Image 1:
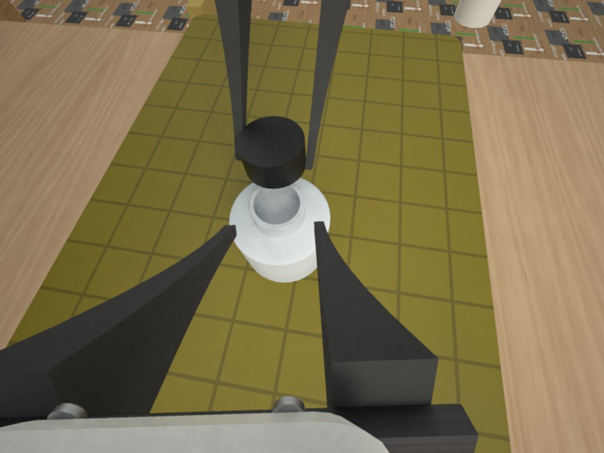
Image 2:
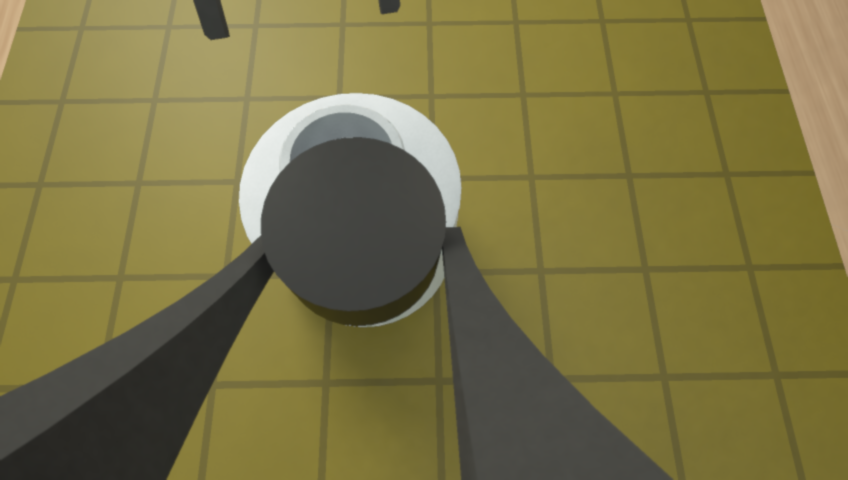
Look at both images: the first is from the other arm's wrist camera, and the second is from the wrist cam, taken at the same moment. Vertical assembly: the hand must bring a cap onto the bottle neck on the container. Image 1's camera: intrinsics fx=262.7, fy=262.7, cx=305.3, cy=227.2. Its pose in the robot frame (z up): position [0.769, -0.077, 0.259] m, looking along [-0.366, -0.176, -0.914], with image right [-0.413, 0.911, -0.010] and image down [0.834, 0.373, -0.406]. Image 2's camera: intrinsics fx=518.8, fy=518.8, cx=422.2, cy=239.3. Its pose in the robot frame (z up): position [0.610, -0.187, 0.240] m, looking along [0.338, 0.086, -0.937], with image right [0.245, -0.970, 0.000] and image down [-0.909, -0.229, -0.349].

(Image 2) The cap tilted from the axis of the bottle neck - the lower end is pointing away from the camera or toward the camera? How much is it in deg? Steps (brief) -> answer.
Lower end at (361, 247)
20 mm back along its center line: (355, 226)
If it were straight, that would be at (353, 223)
The difference has a component of 3.2 px toward the camera
At about 3.32 px/mm, that's 3.2 / 3.32 = 1.0 mm
Its tail end leans asin(1.0 / 20) = 3° that way, so its lower end points away from the camera
So: Away, 3°
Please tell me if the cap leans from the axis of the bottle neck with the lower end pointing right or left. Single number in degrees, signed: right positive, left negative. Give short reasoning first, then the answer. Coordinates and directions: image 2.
Lower end at (361, 247)
20 mm back along its center line: (355, 226)
If it were straight, that would be at (353, 223)
The difference has a component of 1.7 px right
At about 3.63 px/mm, that's 1.7 / 3.63 = 0.5 mm
Its tail end leans asin(0.5 / 20) = 1° that way, so its lower end points left
So: -1
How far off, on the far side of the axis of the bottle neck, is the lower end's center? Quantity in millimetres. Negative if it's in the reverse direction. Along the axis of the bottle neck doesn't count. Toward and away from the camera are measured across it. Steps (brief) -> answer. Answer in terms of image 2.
Image 2: lower end at (361, 247), bottle neck at (341, 156)
Image 1: lower end at (275, 163), bottle neck at (276, 203)
Let g be the gap along the axis, d the offset away from image 2's camera, and s the offset to the right in image 2
s ≈ -2.7 mm
In image 2 it looks -28.6 mm out along the axis: 0.51 g + 0.86 d + 0.01 s = -28.6
In image 1 it looks 31.0 mm out along the axis: 0.5 g - 0.86 d + 0.08 s = 31.0
Solving: g = 2.6 mm, d = -34.8 mm
So: -34.8
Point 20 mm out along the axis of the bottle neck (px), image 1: (273, 189)
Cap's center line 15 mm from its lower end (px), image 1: (272, 150)
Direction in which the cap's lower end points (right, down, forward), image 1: [0.04, 0.45, 0.89]
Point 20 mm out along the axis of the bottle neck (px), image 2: (332, 123)
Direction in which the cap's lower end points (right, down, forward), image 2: [-0.04, 0.31, 0.95]
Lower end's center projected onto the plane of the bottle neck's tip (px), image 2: (362, 250)
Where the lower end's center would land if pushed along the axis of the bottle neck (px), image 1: (276, 165)
